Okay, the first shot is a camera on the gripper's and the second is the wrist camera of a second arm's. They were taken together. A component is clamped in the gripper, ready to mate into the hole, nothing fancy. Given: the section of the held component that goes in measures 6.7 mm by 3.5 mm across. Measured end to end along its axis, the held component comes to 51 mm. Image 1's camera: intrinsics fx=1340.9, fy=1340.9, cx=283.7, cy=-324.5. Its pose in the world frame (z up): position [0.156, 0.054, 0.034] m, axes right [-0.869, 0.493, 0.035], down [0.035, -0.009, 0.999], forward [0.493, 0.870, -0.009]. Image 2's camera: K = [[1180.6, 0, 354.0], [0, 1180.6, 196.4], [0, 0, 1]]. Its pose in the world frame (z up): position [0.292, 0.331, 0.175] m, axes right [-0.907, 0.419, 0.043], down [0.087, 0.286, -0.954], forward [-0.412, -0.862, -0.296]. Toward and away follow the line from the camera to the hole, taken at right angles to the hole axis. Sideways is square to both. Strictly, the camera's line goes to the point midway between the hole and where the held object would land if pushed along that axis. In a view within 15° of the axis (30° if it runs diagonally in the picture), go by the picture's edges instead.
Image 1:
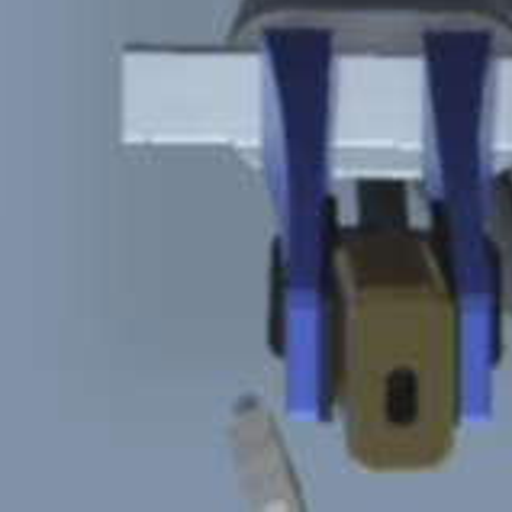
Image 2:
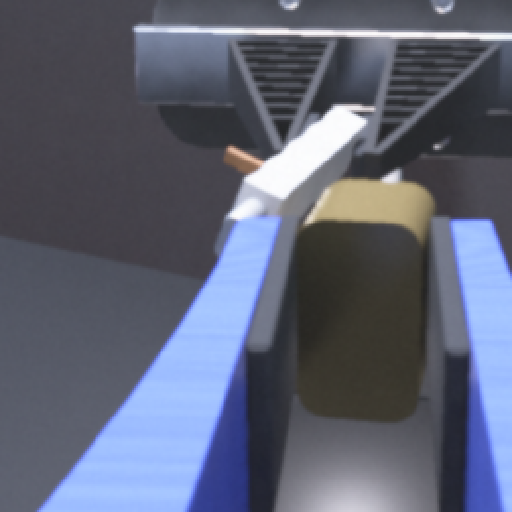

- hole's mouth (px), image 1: [401, 396]
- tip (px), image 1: [251, 419]
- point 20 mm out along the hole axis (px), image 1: [431, 492]
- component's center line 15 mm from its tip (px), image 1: [272, 491]
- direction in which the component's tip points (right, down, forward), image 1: [-0.19, 0.00, 0.98]
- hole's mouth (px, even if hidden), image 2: [378, 259]
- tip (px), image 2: [230, 239]
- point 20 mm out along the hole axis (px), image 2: [399, 209]
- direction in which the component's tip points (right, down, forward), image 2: [-0.27, 0.29, -0.92]
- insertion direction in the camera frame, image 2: [-0.16, 0.30, -0.94]
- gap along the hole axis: 2.9 mm
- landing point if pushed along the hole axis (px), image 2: [224, 246]
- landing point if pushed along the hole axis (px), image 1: [249, 406]
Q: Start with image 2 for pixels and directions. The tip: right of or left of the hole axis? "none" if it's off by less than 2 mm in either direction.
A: left
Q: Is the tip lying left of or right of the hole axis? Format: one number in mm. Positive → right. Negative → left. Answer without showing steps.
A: -17.2
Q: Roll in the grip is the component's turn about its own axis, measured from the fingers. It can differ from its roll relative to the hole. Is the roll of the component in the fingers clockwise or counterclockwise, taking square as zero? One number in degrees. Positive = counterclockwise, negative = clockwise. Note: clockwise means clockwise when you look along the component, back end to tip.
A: 22
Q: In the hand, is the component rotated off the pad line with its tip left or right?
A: left
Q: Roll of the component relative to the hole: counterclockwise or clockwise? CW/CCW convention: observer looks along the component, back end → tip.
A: counterclockwise
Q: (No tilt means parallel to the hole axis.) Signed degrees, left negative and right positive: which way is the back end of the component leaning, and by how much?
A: +5°
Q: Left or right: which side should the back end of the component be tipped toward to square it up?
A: Left
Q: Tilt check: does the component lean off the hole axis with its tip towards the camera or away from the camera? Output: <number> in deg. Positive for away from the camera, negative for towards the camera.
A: 3
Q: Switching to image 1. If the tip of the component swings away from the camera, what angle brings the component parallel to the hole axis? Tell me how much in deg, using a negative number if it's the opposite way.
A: 1
